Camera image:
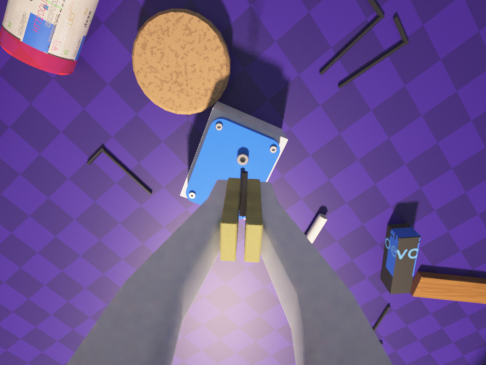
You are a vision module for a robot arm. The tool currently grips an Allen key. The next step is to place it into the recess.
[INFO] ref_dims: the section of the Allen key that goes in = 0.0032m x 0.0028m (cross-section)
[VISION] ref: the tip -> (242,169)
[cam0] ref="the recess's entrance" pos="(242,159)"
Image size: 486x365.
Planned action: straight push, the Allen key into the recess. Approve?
No. Turn the Allen key 20 deg clockwise, as seen from its back end. Then push it straight in.
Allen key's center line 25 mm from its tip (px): (242,186)
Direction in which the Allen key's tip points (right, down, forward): [0.00, -0.39, 0.92]
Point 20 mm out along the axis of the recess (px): (242,170)
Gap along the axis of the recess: 18.0 mm
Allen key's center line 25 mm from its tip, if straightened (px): (242,186)
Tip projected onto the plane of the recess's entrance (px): (242,159)
